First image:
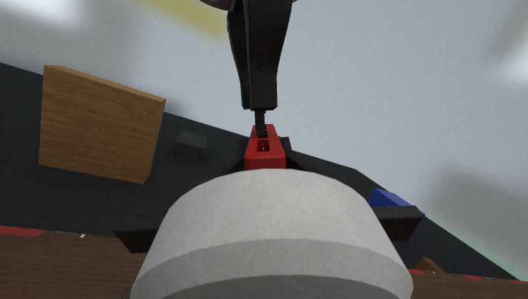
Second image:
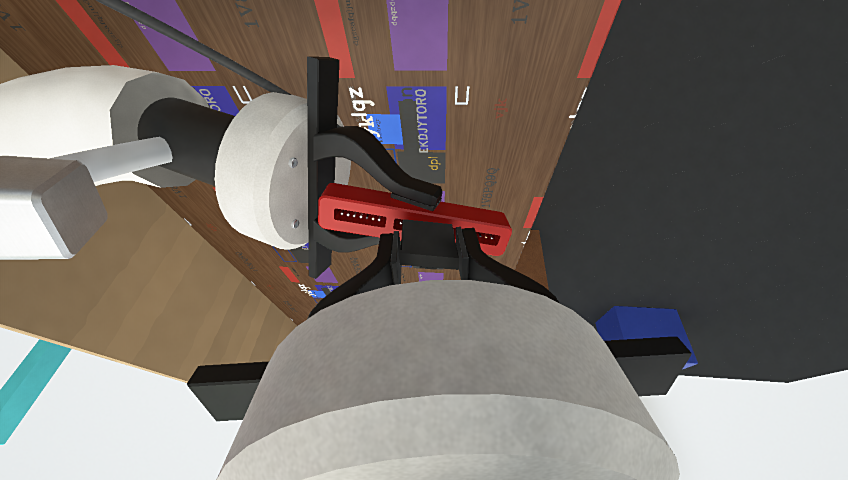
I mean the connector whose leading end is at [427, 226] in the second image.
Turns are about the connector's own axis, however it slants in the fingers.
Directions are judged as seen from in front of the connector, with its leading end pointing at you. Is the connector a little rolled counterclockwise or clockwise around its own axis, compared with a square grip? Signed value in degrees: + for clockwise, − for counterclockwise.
-11

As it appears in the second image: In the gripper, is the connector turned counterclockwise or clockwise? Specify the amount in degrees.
clockwise, 11 degrees

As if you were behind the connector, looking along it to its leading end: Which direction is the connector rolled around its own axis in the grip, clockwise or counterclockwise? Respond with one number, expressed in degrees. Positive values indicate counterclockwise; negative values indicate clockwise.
-11

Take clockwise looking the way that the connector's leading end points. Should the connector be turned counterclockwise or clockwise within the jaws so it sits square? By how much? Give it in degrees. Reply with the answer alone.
counterclockwise, 11 degrees
